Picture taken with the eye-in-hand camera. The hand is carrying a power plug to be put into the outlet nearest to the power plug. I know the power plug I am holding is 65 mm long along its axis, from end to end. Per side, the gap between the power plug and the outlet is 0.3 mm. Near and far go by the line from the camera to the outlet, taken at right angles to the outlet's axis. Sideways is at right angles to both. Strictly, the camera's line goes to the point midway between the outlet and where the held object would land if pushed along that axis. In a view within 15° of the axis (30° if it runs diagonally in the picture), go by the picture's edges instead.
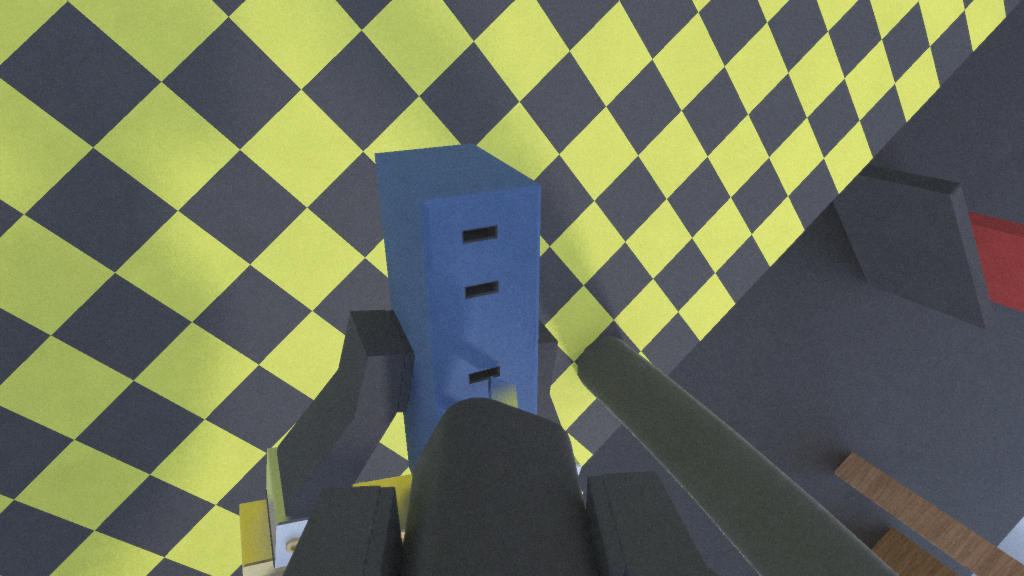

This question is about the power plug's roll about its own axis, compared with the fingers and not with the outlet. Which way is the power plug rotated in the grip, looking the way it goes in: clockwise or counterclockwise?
clockwise

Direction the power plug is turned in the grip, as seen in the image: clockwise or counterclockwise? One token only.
clockwise

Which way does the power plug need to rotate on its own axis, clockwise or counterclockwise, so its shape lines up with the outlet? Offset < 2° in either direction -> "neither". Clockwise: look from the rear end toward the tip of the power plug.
counterclockwise

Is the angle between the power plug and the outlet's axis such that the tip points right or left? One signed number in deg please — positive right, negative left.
18

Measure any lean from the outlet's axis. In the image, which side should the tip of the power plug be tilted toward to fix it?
Left

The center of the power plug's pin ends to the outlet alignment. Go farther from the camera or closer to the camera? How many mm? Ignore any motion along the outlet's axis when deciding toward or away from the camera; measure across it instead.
0 mm

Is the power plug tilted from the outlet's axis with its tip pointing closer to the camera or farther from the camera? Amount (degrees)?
farther, 10°

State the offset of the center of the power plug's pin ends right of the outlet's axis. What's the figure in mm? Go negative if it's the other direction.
0

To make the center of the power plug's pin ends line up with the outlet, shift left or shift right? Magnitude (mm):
0 mm
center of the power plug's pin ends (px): (489, 402)
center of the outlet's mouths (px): (485, 397)
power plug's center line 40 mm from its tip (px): (494, 545)
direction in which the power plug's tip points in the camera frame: [-0.07, -0.43, 0.90]
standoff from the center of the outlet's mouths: 2 mm
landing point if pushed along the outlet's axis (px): (486, 397)
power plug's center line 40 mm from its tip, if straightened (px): (574, 531)
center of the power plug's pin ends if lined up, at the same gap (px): (489, 403)
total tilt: 21°
